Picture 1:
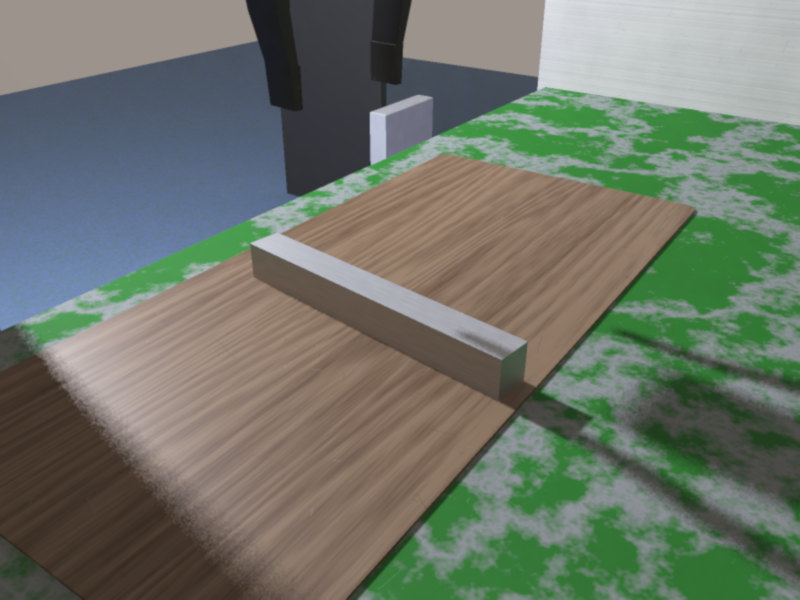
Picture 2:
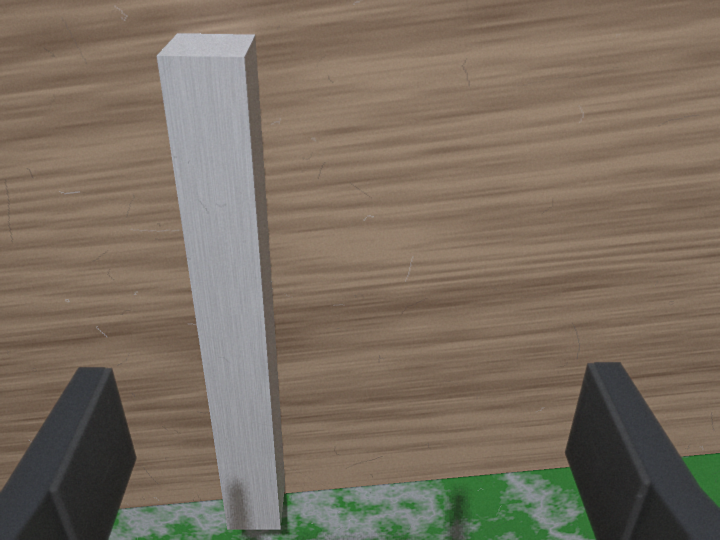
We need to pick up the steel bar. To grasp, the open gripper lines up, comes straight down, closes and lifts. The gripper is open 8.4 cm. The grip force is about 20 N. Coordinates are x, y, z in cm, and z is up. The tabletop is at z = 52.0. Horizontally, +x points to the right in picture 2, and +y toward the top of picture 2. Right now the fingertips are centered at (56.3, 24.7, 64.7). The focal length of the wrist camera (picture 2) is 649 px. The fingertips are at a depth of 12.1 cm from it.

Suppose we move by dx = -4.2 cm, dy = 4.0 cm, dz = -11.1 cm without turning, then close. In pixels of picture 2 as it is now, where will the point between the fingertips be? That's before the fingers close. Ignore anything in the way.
(205, 44)

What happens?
It swings in the fingers, since they grip too far from its center of mass.
